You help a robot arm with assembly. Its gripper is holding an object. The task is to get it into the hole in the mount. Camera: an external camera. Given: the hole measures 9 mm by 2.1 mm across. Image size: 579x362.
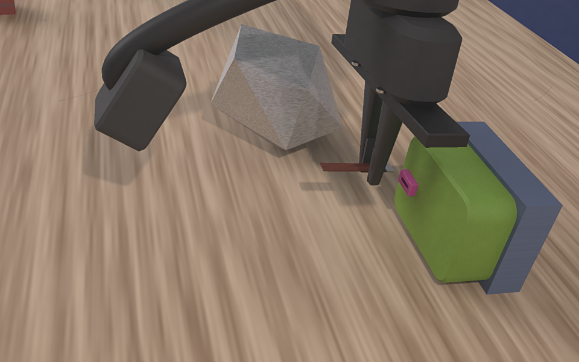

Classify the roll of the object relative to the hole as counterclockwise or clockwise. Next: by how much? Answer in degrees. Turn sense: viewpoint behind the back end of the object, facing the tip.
Hard to tell from this view: probably between 11 deg clockwise and 20 deg counterclockwise. I'd look again from closer, or from another side.
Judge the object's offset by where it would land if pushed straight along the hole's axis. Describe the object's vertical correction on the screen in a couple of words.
Move it down
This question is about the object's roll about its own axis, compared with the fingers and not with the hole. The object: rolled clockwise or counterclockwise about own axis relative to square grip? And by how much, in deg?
Hard to tell from this view: somewhere between 19 deg clockwise and 12 deg counterclockwise. A closer look or another angle would help.
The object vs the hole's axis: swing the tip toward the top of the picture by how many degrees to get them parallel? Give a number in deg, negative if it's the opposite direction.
2
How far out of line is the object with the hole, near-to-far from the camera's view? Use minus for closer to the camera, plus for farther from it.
+2.1 mm
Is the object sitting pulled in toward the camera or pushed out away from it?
Pushed out away from the camera, 2.1 mm.
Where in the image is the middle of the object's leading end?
[391, 167]
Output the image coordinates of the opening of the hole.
[404, 182]
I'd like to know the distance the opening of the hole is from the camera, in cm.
31.5 cm
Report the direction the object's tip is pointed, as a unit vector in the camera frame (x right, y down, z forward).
[0.98, 0.01, 0.22]
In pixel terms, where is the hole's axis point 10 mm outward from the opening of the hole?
[386, 183]
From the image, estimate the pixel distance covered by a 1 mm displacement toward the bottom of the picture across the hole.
1.9
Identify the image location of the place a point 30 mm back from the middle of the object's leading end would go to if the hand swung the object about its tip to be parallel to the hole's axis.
[336, 168]
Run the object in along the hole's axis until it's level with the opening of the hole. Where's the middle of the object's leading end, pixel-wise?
[402, 167]
